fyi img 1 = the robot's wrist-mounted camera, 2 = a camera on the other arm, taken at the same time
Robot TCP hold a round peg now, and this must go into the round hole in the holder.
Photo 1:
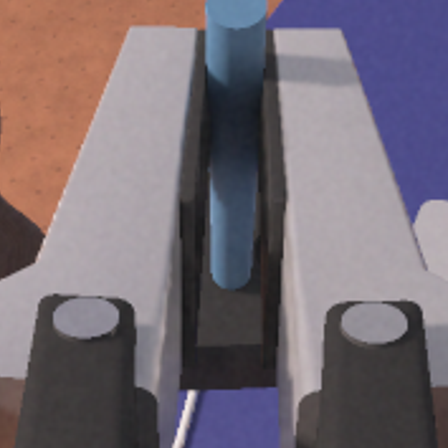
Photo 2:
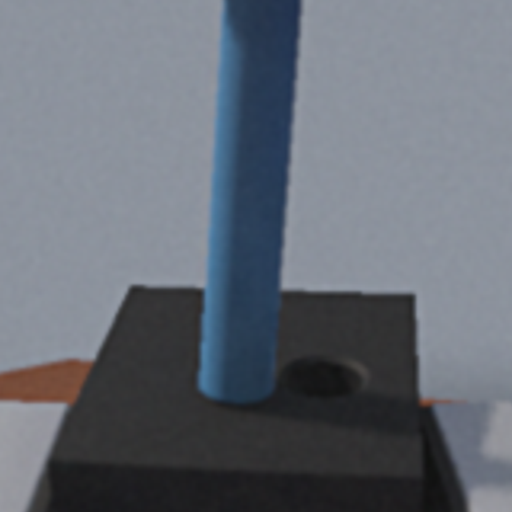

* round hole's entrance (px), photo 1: (276, 250)
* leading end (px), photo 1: (231, 271)
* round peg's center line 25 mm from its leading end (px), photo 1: (232, 208)
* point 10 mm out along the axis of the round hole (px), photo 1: (275, 230)
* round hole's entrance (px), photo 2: (324, 375)
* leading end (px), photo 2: (236, 386)
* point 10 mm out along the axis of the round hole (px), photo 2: (325, 278)
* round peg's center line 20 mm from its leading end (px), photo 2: (250, 176)
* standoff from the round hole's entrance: 0.5 mm
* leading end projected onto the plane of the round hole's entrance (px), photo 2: (236, 391)
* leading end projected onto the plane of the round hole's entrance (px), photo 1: (231, 272)

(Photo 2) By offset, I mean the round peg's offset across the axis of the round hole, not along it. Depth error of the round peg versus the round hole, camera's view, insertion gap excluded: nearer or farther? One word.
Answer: nearer

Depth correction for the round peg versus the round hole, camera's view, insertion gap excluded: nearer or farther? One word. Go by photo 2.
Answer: farther

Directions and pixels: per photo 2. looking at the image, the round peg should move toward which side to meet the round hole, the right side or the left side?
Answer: the right side

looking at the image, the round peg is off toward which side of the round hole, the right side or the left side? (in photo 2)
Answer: the left side

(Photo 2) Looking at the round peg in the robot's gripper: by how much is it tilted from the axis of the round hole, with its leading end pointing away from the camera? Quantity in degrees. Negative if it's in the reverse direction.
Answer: -4

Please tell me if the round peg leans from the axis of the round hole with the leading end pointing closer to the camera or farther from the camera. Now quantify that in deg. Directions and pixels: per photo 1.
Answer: 4° closer

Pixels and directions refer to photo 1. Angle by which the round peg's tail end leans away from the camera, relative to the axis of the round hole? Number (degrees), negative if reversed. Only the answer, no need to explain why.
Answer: 4
